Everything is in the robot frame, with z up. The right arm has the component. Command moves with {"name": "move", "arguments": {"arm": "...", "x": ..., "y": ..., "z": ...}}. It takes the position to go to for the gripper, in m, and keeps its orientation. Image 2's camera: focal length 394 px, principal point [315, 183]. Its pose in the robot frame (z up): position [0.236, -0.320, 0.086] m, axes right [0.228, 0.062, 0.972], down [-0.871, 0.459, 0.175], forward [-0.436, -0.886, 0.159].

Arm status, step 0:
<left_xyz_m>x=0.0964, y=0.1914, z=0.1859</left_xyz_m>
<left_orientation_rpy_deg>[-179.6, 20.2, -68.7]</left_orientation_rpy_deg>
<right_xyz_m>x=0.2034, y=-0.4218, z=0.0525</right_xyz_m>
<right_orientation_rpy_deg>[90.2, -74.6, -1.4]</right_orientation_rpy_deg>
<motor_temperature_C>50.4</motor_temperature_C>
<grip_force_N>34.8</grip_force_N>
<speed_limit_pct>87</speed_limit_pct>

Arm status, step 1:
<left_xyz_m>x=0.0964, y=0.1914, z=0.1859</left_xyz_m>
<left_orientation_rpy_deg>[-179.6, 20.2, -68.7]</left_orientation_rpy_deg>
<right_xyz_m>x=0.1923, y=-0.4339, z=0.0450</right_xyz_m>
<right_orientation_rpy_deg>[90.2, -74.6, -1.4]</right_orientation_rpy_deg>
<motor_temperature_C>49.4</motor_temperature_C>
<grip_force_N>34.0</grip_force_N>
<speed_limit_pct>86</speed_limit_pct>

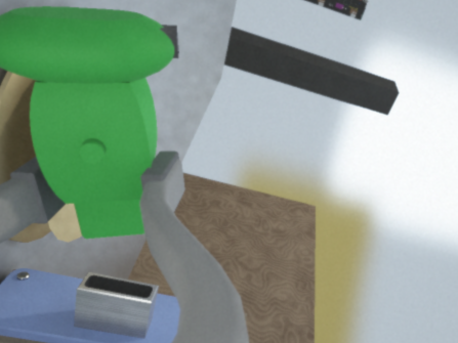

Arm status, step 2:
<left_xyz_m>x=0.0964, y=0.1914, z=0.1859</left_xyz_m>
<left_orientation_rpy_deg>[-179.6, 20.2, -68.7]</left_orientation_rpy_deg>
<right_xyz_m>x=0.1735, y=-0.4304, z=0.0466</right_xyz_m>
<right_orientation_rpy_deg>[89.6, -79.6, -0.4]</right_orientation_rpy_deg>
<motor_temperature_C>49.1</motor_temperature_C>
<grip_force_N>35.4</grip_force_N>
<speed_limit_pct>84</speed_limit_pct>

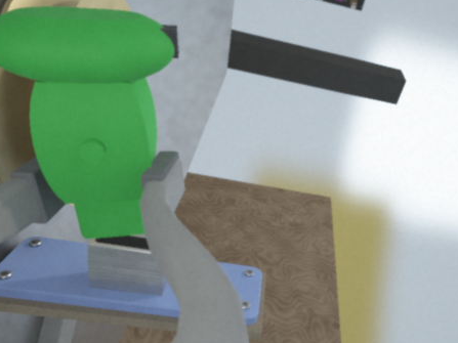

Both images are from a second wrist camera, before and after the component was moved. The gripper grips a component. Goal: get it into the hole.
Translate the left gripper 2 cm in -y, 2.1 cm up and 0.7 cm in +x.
{"name": "move", "arguments": {"arm": "left", "x": 0.1034, "y": 0.1714, "z": 0.2069}}
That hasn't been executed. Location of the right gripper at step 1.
x=0.1923, y=-0.4339, z=0.0450
